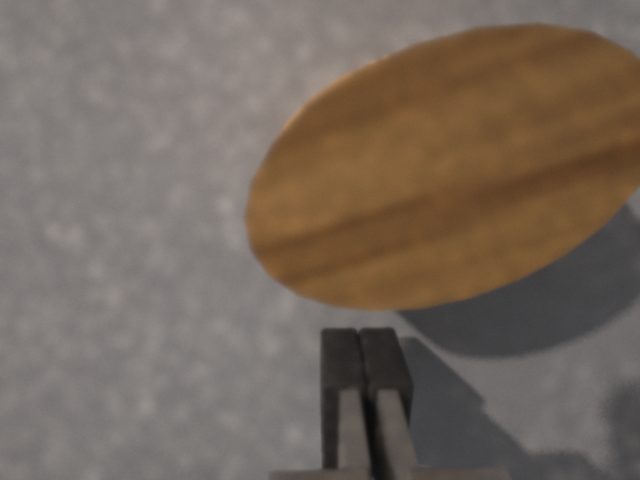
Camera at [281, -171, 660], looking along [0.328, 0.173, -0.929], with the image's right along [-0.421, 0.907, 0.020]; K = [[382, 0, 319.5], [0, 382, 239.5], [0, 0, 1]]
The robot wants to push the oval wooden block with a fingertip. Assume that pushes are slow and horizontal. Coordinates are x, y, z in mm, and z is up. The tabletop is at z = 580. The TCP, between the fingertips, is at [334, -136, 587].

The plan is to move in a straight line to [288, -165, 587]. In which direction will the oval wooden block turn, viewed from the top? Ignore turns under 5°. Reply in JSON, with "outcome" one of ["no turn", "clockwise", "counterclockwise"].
{"outcome": "clockwise"}

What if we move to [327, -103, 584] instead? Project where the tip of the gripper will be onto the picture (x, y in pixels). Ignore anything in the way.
[479, 384]

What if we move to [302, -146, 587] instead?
[380, 244]
